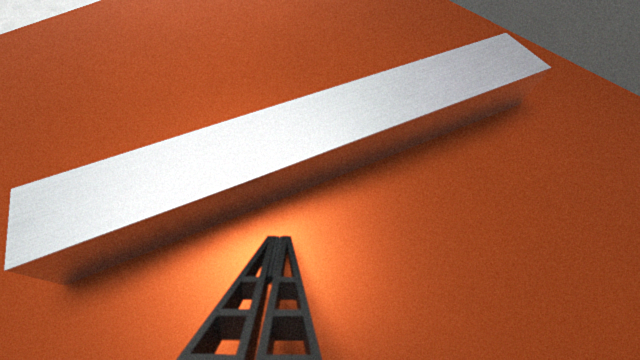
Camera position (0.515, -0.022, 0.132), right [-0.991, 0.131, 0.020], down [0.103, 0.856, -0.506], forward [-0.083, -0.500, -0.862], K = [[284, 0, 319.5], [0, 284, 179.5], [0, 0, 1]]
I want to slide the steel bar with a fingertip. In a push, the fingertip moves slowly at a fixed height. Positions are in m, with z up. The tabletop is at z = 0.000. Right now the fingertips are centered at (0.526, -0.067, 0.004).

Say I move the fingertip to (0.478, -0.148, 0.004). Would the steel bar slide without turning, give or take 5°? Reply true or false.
true
